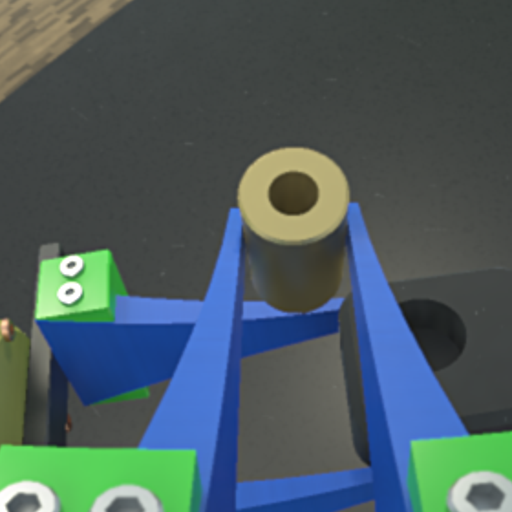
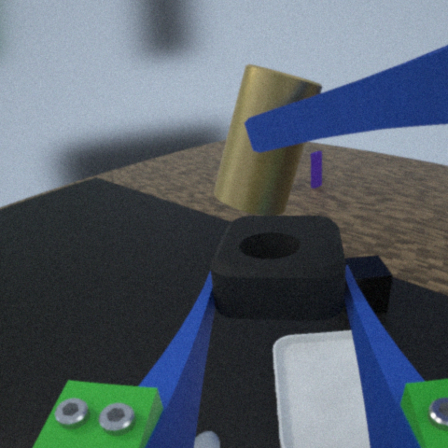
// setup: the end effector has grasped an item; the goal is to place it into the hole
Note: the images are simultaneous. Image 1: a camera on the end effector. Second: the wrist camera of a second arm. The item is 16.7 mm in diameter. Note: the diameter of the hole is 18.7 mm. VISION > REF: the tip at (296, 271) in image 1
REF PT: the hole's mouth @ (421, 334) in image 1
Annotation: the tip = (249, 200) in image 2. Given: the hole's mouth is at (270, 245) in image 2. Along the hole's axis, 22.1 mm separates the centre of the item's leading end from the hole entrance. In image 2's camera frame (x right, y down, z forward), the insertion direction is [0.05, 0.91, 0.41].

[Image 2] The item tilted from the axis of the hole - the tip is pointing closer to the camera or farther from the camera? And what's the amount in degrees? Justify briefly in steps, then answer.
If it were straight, the item would be seen about 72° from end-on
It's seen about 72° from end-on
Its rear end leans 72 - 72 = 0°
Answer: 0 degrees
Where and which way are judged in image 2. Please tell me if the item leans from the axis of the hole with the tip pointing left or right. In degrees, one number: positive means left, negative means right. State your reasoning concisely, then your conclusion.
Tip at (249, 200)
20 mm back along its center line: (273, 114)
If it were straight, that would be at (244, 111)
The difference has a component of 28.3 px right
At about 4.7 px/mm, that's 28.3 / 4.7 = 6.0 mm
Its rear end leans asin(6.0 / 20) = 17° that way, so its tip points left
Answer: 17
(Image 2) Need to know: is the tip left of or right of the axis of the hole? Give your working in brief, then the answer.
Tip at (249, 200), hole at (270, 245)
Gap along the axis ≈ 22.1 mm
Pushed straight in, it lands at (254, 284)
Its miss has a component of 17.4 px left
Scale that way ≈ 3.64 px/mm
Offset = 17.4 / 3.64 = 4.8 mm
Answer: Left
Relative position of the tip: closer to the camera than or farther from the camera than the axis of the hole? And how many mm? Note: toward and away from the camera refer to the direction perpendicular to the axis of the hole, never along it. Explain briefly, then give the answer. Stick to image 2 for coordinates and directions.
Image 2: tip at (249, 200), hole at (270, 245)
Image 1: tip at (296, 271), hole at (421, 334)
Let g be the gap along the axis, d the offset away from image 2's camera, and s the offset to the right in image 2
s ≈ -4.8 mm
In image 2 it looks 10.3 mm out along the axis: 0.91 g + 0.42 d + 0.01 s = 10.3
In image 1 it looks -23.2 mm across the axis (right is positive): 0.94 d + 0.34 s = -23.2
Solving: g = 22.0 mm, d = -22.9 mm
Answer: Closer, 22.9 mm
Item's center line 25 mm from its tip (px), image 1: (294, 206)
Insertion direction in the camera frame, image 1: [0.14, 0.74, 0.66]
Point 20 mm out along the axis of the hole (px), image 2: (267, 180)
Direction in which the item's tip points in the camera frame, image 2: [-0.25, 0.88, 0.40]
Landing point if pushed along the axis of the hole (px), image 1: (305, 341)
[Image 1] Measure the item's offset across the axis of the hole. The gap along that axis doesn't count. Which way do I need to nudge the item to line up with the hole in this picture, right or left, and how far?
Right, 23.4 mm
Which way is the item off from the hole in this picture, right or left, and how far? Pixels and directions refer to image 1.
Left, 23.4 mm
